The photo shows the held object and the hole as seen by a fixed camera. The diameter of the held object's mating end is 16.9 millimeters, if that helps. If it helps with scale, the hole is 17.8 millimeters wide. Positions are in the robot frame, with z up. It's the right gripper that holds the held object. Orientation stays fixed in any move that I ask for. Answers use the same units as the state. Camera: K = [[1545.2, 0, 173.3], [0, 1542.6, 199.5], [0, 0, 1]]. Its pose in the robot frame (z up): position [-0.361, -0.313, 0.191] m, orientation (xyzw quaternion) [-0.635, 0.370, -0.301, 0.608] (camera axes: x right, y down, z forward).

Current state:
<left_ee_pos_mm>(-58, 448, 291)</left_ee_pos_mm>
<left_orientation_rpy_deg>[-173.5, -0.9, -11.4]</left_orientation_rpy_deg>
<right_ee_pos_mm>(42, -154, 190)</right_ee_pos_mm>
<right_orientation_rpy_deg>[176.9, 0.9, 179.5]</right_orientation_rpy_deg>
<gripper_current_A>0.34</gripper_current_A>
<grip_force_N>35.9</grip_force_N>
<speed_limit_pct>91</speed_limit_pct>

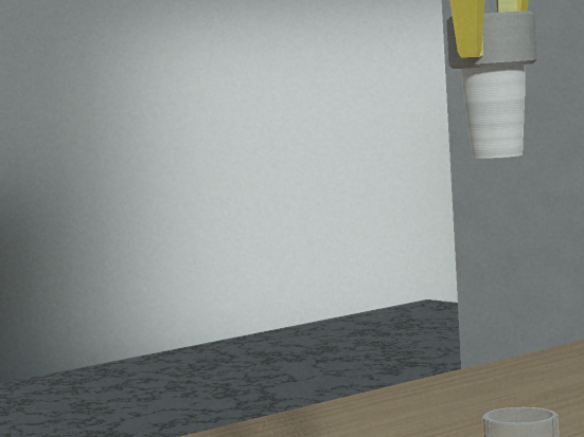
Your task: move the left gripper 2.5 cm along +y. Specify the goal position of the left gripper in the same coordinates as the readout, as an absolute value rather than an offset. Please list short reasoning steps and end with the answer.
Now at (-58, 448, 291)
Move by (0, 25, 0)
x: -58 + 0 = -58
y: 448 + 25 = 473
z: 291 + 0 = 291
=> (-58, 473, 291)
